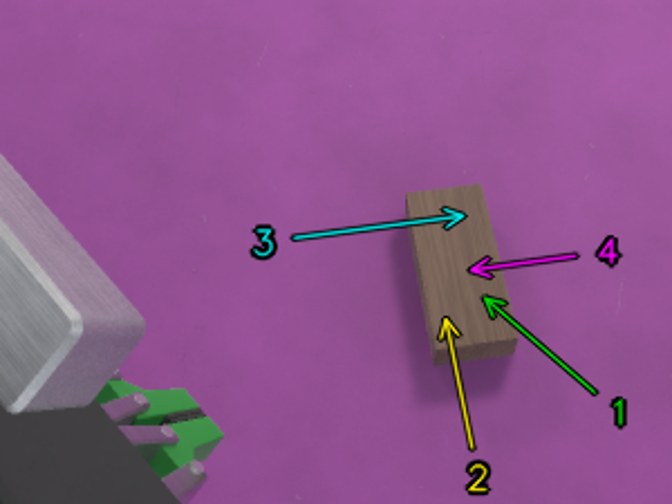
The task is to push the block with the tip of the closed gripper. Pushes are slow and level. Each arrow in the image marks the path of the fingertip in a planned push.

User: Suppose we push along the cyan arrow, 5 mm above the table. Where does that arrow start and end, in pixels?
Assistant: From [294, 238] to [462, 216]

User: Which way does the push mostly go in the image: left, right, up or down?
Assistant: right

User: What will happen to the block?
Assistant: It slides, and turns clockwise by about 40° (seen from above).
